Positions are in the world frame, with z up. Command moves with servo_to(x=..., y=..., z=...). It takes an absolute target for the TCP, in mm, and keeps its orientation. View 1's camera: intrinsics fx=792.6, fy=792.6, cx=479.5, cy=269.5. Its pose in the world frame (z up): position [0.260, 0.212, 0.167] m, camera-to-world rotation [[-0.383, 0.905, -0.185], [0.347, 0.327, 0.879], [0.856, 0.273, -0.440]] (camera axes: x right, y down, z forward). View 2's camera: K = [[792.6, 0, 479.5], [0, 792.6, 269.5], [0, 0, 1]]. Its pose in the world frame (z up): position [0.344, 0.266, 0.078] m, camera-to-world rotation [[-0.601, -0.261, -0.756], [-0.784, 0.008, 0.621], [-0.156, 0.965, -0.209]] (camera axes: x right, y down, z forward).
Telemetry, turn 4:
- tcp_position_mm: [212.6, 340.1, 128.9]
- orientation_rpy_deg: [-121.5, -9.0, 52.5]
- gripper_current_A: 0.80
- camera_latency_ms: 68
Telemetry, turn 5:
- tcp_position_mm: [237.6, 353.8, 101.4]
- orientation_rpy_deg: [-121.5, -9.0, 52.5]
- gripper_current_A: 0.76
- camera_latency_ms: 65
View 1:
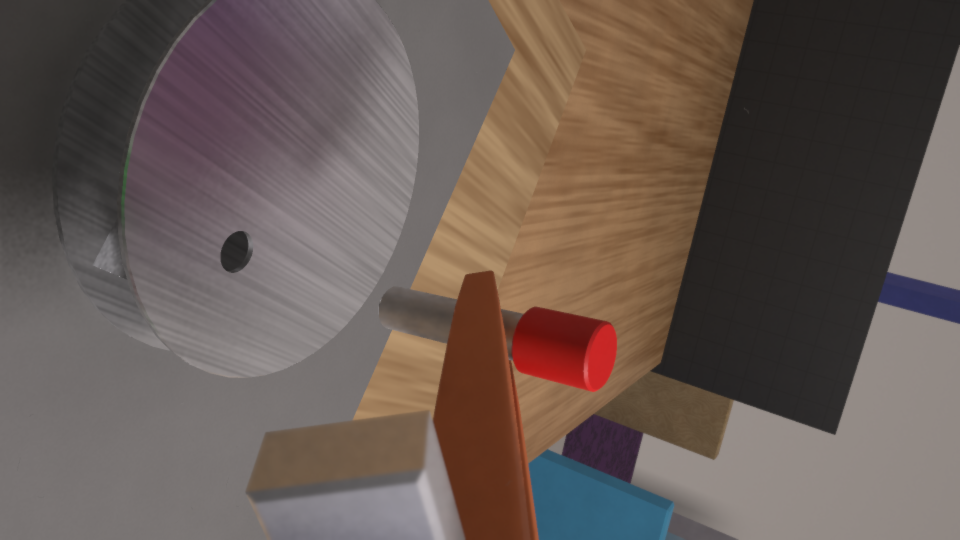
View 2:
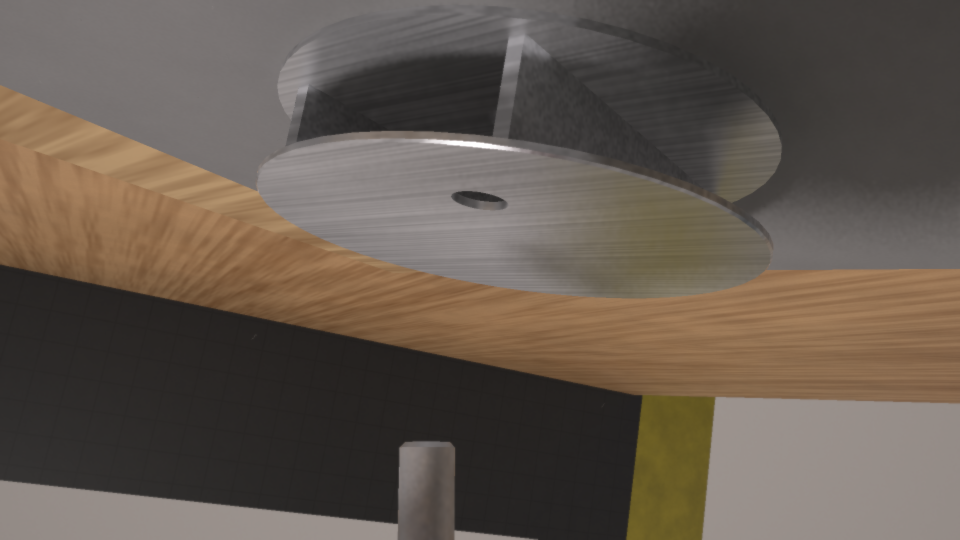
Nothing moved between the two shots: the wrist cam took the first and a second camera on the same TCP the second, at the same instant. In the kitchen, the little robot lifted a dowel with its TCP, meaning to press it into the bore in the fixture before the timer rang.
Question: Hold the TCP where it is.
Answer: servo_to(x=237.6, y=353.8, z=101.4)
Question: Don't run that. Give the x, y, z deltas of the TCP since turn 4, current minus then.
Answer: [25.0, 13.7, -27.5]
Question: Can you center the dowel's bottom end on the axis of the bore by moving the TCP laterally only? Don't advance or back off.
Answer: servo_to(x=238.1, y=350.7, z=101.4)
